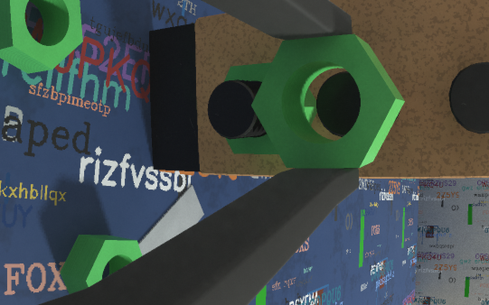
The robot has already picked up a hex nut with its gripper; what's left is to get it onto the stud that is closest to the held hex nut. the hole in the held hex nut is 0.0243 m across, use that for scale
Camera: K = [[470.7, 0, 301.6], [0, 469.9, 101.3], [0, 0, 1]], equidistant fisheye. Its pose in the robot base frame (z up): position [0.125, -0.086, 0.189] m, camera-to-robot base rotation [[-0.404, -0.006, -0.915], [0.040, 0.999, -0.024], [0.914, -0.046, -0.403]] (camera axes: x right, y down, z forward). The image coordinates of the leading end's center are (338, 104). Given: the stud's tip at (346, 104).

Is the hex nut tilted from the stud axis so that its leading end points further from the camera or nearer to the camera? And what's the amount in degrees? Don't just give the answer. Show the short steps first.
If it were straight, the hex nut would be seen about 19° from end-on
It's seen about 15° from end-on
Its rear end leans 19 - 15 = 4° nearer to the camera, so its leading end points further from the camera
Answer: 4 degrees further

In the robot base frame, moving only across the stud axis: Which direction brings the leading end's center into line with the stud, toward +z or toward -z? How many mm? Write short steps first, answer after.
Move toward the bottom of the picture ≈ 0.0 mm, along [0.00, 1.00, -0.05]
Move further from the camera ≈ 0.1 mm, along [0.00, -0.05, -1.00]
z: 0.0 × -0.05 + 0.1 × -1.0 = -0.1 mm
Answer: 0.1 mm -z

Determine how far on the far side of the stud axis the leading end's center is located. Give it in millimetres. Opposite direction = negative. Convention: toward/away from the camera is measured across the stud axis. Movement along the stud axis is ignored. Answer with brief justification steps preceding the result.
Leading end at (338, 104), stud at (346, 104)
Gap along the axis ≈ 8.3 mm
Pushed straight on, it lands at (346, 104)
Its miss has a component of 0.4 px nearer to the camera
Scale that way ≈ 2.72 px/mm
Offset = 0.4 / 2.72 = 0.1 mm
Answer: -0.1

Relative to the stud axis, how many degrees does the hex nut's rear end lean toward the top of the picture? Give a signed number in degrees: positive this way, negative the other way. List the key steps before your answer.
Leading end at (338, 104)
20 mm back along its center line: (320, 102)
If it were straight, that would be at (315, 104)
The difference has a component of 1.8 px toward the top of the picture
At about 3.42 px/mm, that's 1.8 / 3.42 = 0.5 mm
Its rear end leans asin(0.5 / 20) = 1° that way, so its leading end points toward the bottom of the picture
Answer: 1

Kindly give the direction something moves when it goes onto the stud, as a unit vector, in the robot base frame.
[-1.00, 0.00, 0.00]

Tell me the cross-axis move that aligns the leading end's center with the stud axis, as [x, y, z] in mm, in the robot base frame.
[0.0, 0.0, -0.1]

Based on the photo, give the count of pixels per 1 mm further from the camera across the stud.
2.7

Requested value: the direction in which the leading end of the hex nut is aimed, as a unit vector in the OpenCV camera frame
[0.34, 0.03, 0.94]

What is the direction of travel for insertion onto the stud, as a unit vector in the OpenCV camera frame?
[0.40, 0.01, 0.91]
